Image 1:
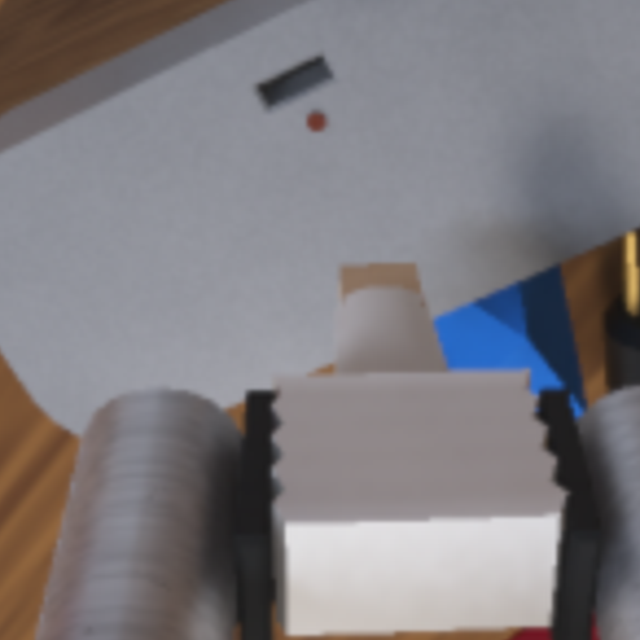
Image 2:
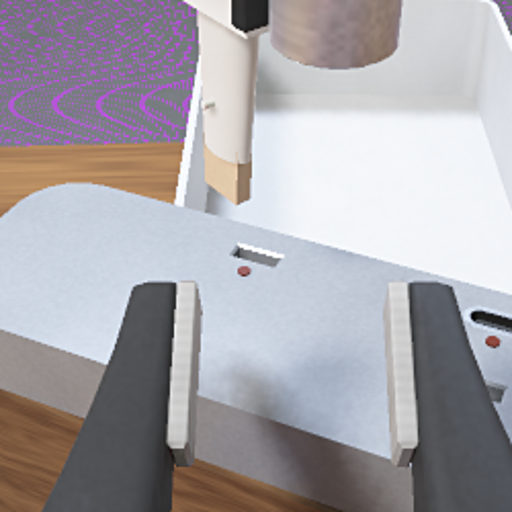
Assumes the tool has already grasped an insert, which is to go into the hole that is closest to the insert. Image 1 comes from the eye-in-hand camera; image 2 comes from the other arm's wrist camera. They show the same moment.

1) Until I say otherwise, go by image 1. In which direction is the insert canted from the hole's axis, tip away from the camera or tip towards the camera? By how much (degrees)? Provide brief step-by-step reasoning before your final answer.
Tip at (377,274)
30 mm back along its center line: (405,461)
If it were straight, that would be at (389,468)
The difference has a component of 6.3 px towards the camera
At about 11.46 px/mm, that's 6.3 / 11.46 = 0.5 mm
Its rear end leans asin(0.5 / 30) = 1° that way, so its tip points away from the camera
So: 1 deg away

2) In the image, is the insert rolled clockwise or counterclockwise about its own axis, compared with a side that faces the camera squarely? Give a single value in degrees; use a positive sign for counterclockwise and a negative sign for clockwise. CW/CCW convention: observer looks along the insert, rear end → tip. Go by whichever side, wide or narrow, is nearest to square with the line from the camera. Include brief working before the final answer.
Across its tip, its midline runs from (338,275) to (415,273)
Square to the camera, that would run from (339,280) to (415,269)
So it's rolled about 8° clockwise
So: -8

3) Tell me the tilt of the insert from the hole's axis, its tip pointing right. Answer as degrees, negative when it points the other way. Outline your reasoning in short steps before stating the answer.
Tip at (377,274)
30 mm back along its center line: (405,461)
If it were straight, that would be at (389,468)
The difference has a component of 15.8 px right
At about 13.93 px/mm, that's 15.8 / 13.93 = 1.1 mm
Its rear end leans asin(1.1 / 30) = 2° that way, so its tip points left
So: -2

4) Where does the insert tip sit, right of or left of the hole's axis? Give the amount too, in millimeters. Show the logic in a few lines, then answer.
Tip at (377,274), hole at (295,82)
Gap along the axis ≈ 20.2 mm
Pushed straight in, it lands at (371,180)
Its miss has a component of 74.9 px right
Scale that way ≈ 10.19 px/mm
Offset = 74.9 / 10.19 = 7.4 mm
So: 7.4 mm right

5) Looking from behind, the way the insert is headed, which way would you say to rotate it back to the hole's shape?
Counterclockwise.

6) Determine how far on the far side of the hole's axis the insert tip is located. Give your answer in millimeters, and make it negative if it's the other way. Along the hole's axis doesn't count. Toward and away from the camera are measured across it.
+10.5
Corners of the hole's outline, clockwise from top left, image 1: (256,87), (321,56), (334,78), (268,109)
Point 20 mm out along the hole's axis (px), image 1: (291,165)
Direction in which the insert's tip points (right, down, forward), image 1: [-0.02, -0.41, 0.91]
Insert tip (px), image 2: (227,190)
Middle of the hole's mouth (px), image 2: (256,255)
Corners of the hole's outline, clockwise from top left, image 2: (239,245), (281,256), (274,266), (232,254)
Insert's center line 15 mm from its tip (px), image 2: (227,84)
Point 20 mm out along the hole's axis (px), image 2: (254,142)
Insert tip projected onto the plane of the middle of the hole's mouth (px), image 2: (232,308)
